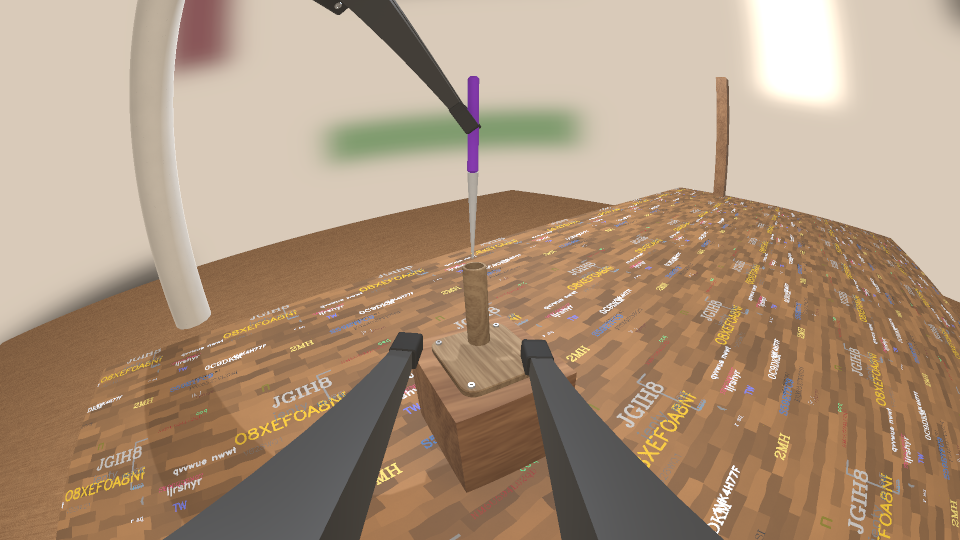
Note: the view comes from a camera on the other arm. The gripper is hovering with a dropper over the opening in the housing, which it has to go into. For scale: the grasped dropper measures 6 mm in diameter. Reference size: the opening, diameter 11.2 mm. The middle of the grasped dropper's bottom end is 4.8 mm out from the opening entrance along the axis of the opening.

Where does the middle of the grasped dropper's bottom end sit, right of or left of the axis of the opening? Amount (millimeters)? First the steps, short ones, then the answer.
Tip at (472, 258), opening at (474, 265)
Gap along the axis ≈ 4.8 mm
Pushed straight in, it lands at (473, 265)
Its miss has a component of 1.2 px left
Scale that way ≈ 1.74 px/mm
Offset = 1.2 / 1.74 = 0.7 mm
Answer: 0.7 mm left
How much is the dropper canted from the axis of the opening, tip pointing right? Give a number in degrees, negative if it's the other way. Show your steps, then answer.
Tip at (472, 258)
50 mm back along its center line: (472, 169)
If it were straight, that would be at (467, 170)
The difference has a component of 5.7 px right
At about 1.87 px/mm, that's 5.7 / 1.87 = 3.0 mm
Its back end leans asin(3.0 / 50) = 3° that way, so its tip points left
Answer: -3
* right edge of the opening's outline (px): (483, 265)
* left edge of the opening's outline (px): (464, 266)
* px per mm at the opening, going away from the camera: 0.6
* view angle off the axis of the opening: 69°
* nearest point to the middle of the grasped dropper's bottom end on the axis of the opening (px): (473, 258)
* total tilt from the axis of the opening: 4°
